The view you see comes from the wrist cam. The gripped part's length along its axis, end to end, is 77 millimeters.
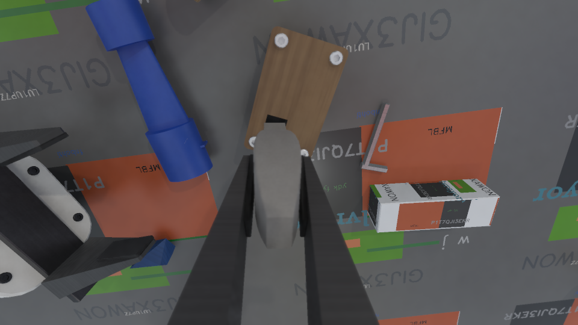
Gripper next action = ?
Turn the gripped part 15° clockwise, as seen from its back end. Then slide it straight in.
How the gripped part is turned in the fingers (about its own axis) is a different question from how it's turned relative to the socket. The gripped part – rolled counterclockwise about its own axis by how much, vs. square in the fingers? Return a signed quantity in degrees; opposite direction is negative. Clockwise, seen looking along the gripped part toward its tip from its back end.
0
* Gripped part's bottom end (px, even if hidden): (274, 132)
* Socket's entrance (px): (274, 126)
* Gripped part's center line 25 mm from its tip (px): (275, 152)
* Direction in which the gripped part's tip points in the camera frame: [-0.06, -0.45, 0.89]
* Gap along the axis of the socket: 9 mm
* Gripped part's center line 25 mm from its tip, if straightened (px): (273, 151)
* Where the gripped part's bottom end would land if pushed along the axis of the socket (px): (274, 126)
